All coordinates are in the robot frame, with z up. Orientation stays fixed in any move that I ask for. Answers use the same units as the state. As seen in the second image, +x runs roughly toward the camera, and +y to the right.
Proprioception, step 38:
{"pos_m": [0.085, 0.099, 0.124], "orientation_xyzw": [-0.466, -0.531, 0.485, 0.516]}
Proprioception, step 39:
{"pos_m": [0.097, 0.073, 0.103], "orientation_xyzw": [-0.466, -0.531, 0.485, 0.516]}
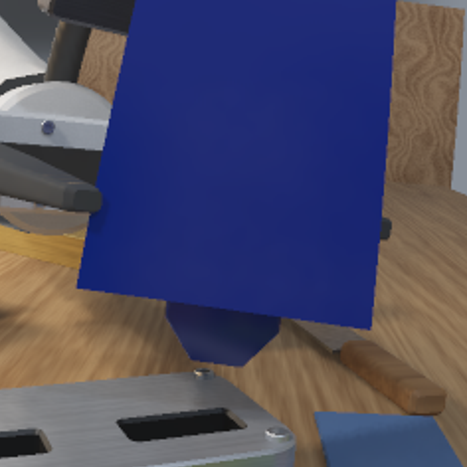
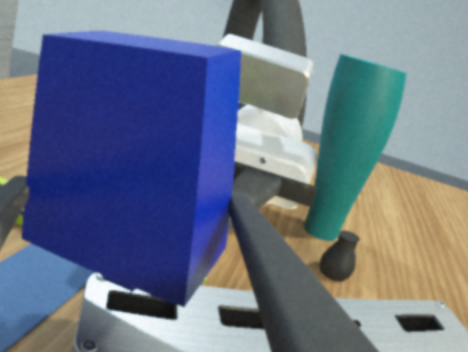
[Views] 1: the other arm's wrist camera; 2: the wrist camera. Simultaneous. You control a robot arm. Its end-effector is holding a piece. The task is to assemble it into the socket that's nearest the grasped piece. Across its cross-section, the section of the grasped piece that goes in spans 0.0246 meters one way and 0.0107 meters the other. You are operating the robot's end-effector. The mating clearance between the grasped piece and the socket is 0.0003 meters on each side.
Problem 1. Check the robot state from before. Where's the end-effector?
[0.097, 0.073, 0.103]
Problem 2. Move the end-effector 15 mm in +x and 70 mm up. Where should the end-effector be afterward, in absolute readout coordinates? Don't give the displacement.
[0.112, 0.073, 0.173]
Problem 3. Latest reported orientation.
[-0.466, -0.531, 0.485, 0.516]
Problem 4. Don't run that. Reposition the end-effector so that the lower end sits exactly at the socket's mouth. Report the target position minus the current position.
[-0.005, 0.009, -0.012]
